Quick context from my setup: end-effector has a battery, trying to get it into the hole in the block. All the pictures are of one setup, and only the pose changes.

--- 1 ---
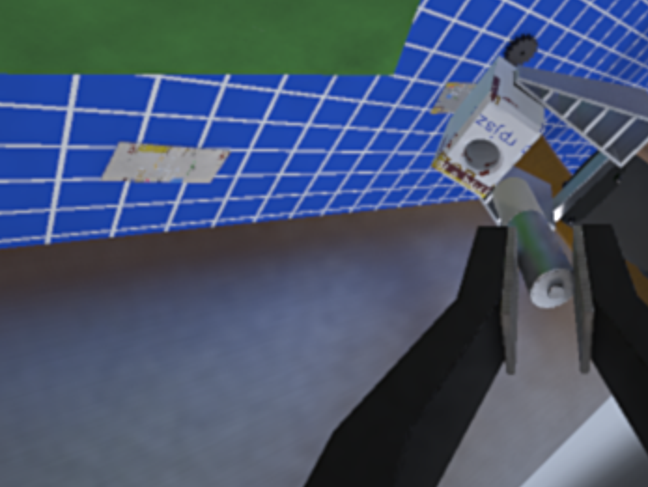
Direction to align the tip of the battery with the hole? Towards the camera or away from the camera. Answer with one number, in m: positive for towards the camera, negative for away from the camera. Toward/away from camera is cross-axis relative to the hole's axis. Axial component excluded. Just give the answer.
0.001
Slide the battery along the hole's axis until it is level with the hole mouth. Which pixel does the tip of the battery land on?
(513, 163)

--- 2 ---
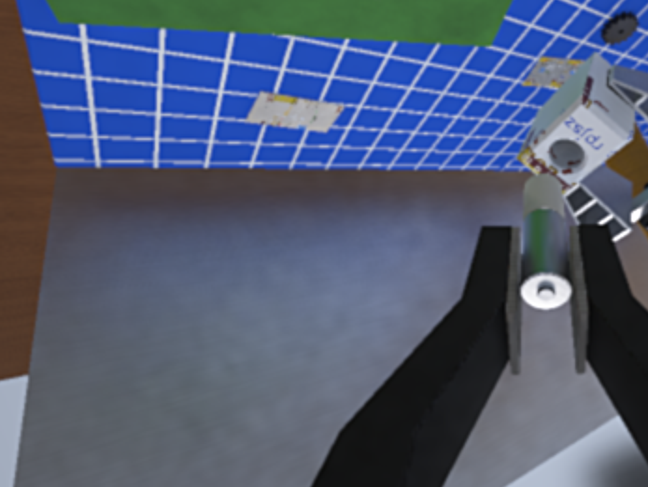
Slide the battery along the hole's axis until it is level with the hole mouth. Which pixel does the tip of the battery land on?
(554, 154)
